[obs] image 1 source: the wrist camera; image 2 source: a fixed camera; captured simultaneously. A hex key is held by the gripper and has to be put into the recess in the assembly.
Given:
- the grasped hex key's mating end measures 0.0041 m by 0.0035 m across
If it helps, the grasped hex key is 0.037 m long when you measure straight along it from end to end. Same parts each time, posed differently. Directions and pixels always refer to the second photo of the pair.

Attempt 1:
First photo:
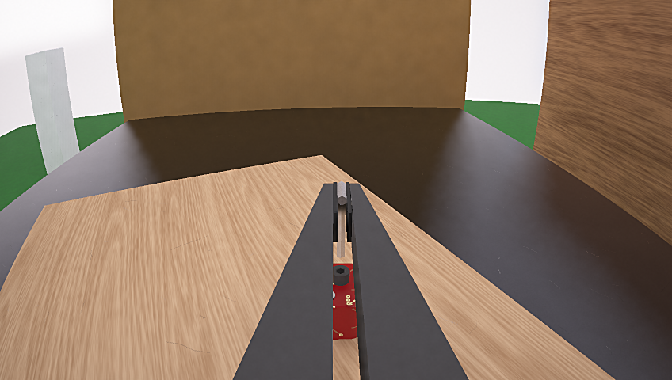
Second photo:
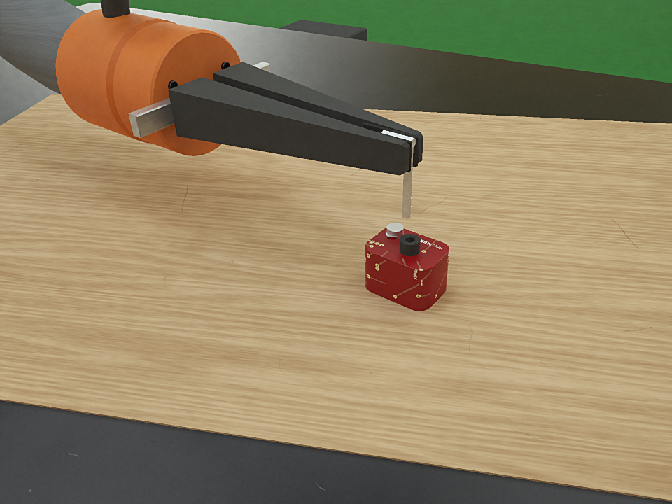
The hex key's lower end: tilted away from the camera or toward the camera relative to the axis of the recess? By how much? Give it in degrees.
0 degrees
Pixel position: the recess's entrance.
x=410, y=239

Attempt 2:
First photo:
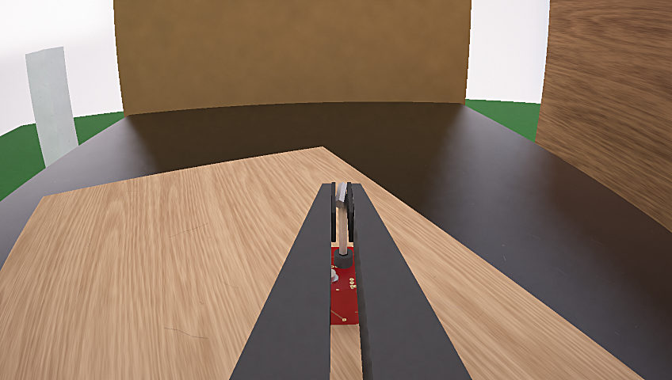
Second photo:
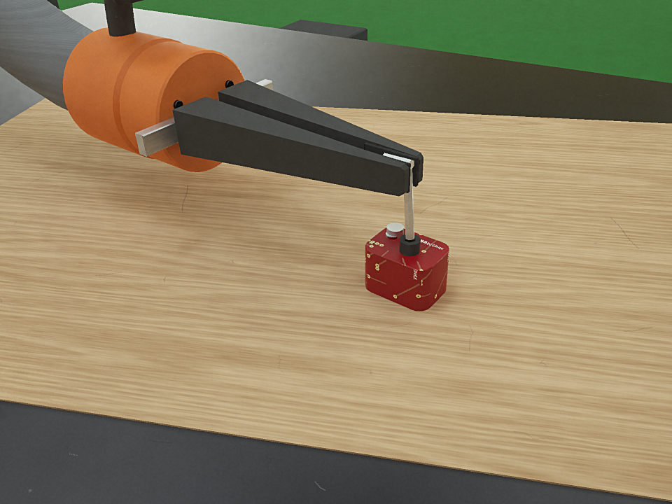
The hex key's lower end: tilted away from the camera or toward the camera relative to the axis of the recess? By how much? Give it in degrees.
toward, 4 degrees
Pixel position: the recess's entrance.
x=410, y=239

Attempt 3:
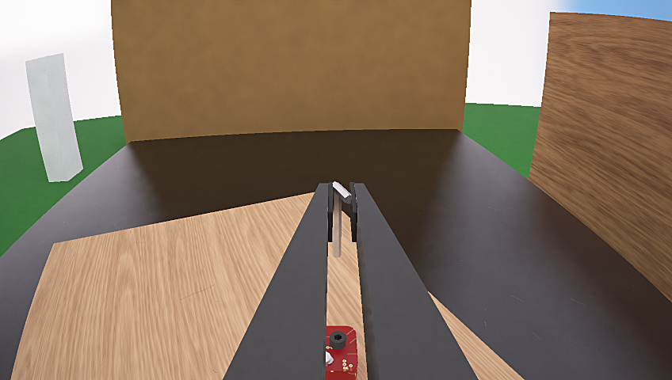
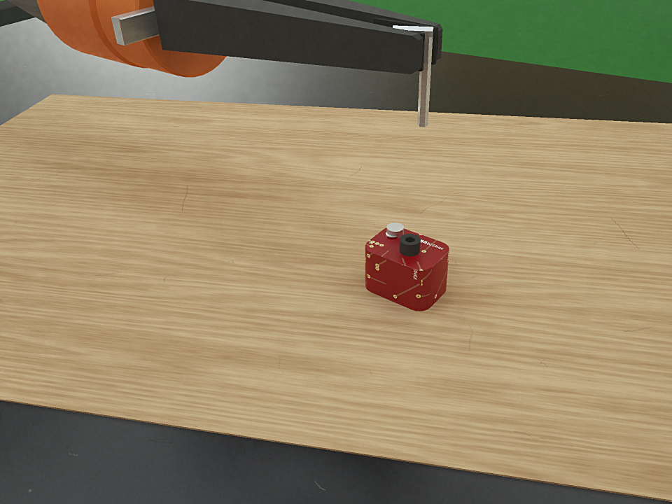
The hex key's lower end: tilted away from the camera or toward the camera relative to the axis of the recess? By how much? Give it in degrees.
0 degrees
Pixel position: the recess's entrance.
x=410, y=239

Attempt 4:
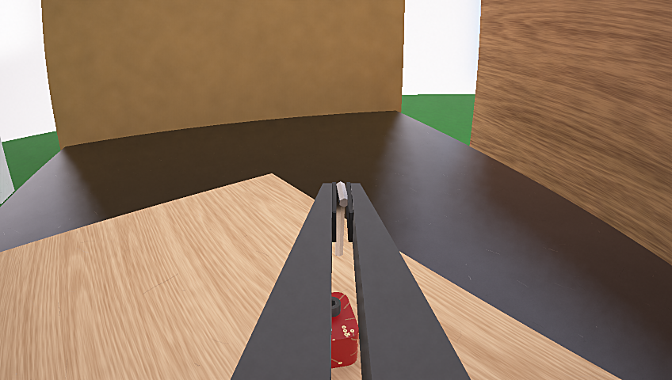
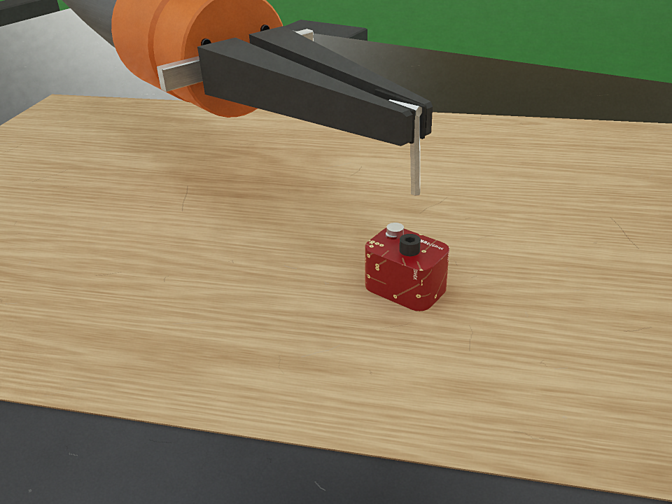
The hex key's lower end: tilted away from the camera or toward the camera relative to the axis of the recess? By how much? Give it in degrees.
toward, 1 degree
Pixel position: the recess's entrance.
x=410, y=239

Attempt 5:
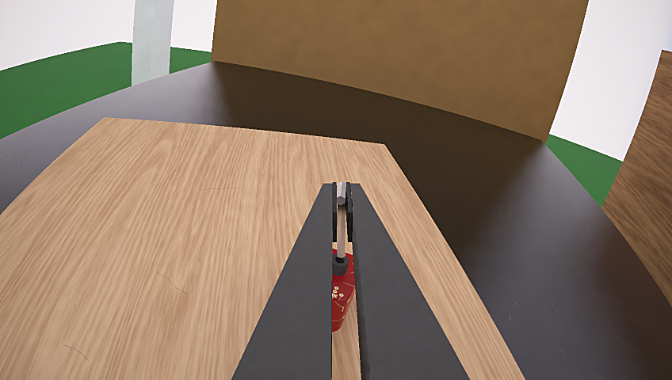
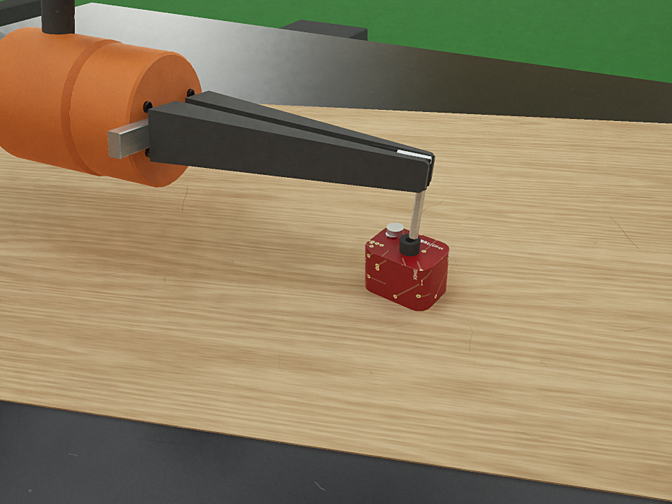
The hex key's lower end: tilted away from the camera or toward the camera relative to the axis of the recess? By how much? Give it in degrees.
toward, 9 degrees
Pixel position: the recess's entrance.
x=410, y=239

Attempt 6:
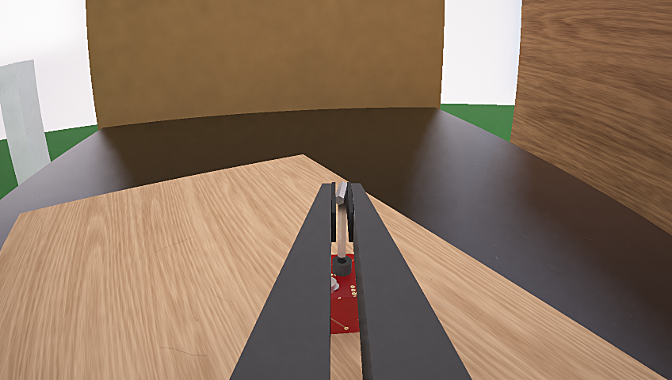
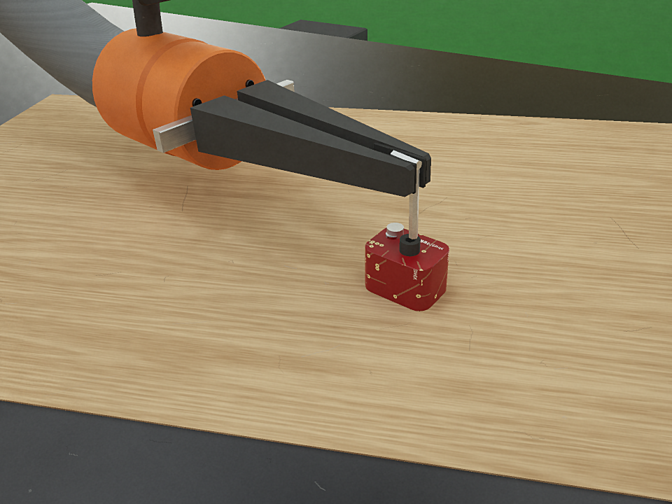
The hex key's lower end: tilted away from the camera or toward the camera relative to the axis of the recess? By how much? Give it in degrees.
toward, 1 degree
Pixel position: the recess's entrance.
x=410, y=239
